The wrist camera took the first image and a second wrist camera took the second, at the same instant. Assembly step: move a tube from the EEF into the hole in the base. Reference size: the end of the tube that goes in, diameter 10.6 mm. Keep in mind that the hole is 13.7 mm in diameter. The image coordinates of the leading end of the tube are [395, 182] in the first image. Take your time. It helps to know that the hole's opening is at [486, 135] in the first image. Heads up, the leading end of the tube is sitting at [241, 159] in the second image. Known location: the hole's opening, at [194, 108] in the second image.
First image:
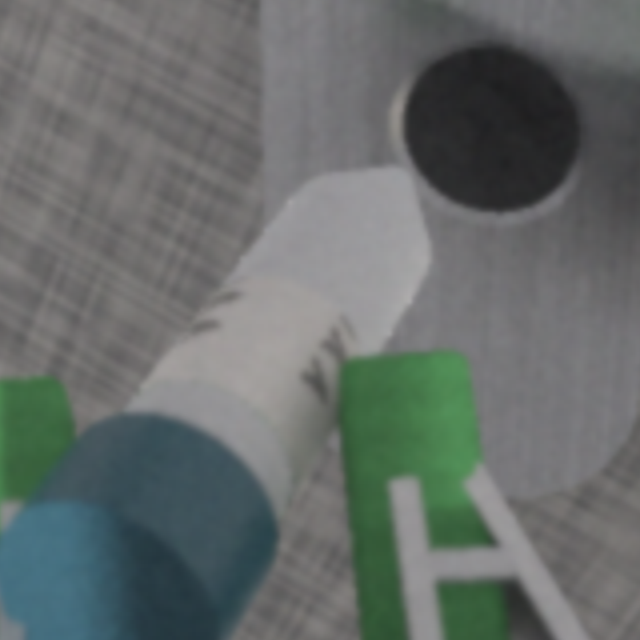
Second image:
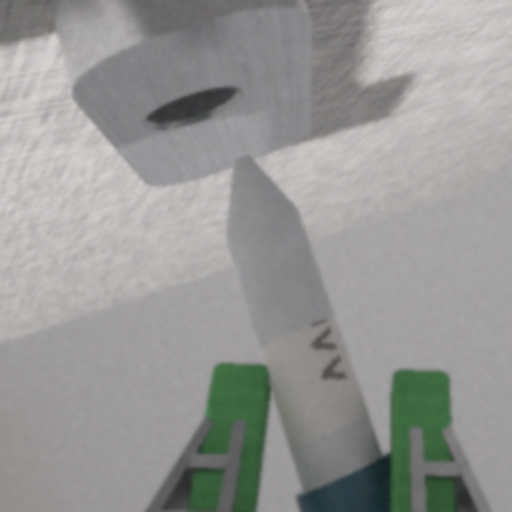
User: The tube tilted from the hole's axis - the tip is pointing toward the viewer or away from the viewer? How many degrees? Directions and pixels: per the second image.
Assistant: Away, 2.4°
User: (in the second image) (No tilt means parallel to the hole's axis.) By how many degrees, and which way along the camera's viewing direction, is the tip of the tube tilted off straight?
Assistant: 2.4° away from the camera
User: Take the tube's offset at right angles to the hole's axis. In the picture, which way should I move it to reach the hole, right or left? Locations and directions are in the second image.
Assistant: left
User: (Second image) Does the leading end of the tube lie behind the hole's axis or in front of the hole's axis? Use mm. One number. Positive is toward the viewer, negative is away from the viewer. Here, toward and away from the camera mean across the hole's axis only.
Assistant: 0.5
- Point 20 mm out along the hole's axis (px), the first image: [415, 245]
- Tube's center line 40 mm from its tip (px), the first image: [180, 494]
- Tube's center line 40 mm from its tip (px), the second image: [338, 459]
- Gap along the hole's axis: 9.5 mm
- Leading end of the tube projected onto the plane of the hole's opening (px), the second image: [222, 98]
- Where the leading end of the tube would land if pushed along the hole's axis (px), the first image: [429, 134]
